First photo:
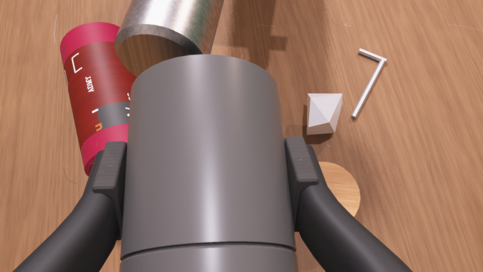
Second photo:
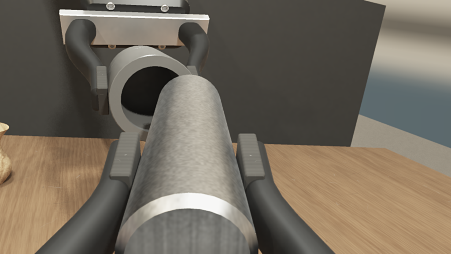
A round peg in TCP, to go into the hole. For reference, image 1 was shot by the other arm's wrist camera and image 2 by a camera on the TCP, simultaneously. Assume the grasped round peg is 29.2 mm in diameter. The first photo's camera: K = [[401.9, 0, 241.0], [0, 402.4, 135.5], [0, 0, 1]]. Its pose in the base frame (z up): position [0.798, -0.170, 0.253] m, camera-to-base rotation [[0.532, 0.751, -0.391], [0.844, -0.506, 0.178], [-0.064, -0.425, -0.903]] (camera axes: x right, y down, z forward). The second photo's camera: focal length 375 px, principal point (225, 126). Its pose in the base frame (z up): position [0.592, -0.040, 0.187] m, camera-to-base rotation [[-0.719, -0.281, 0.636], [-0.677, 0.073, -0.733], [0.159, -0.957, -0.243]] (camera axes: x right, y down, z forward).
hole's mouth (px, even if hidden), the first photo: (205, 96)
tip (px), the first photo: (159, 63)
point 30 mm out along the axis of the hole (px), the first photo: (203, 18)
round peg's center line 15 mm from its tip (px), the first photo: (170, 28)
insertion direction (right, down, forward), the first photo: [0.06, 0.91, -0.41]
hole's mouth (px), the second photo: (155, 100)
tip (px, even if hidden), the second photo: (189, 104)
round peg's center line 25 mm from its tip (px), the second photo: (189, 122)
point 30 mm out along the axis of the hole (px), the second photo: (165, 114)
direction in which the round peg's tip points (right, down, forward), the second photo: [-0.09, -0.34, 0.93]
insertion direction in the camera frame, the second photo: [-0.30, -0.26, 0.92]
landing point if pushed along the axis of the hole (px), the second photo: (184, 99)
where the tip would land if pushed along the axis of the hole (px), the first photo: (158, 97)
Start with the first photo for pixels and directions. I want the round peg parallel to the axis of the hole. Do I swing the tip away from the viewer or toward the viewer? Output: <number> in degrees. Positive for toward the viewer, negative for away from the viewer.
-4
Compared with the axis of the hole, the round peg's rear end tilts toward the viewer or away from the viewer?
away
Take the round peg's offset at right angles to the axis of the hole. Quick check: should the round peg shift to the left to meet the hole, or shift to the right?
It should shift to the right.
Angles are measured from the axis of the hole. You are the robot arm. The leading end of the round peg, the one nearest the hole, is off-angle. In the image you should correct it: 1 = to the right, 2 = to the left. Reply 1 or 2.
1
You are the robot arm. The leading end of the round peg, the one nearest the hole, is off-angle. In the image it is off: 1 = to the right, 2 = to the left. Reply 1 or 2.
2
